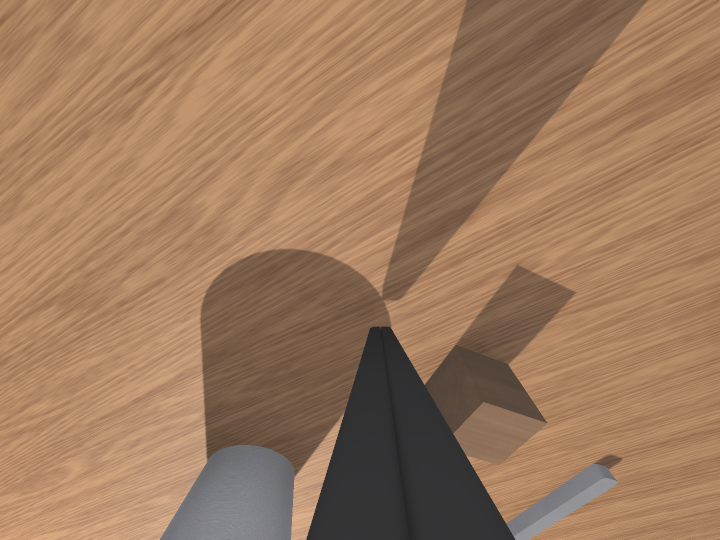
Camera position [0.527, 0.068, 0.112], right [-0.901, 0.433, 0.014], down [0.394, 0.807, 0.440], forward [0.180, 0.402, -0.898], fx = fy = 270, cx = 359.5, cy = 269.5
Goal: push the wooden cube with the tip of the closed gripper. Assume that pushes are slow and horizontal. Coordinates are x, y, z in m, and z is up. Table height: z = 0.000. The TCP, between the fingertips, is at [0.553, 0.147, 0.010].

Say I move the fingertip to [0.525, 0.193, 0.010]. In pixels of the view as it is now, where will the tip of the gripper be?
[464, 374]

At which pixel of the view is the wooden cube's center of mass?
[476, 402]

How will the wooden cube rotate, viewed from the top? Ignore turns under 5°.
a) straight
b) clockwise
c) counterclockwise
b

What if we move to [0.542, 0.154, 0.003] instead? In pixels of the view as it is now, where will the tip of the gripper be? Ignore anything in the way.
[404, 324]

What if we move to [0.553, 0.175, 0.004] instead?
[400, 360]

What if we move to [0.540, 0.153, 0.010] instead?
[411, 330]
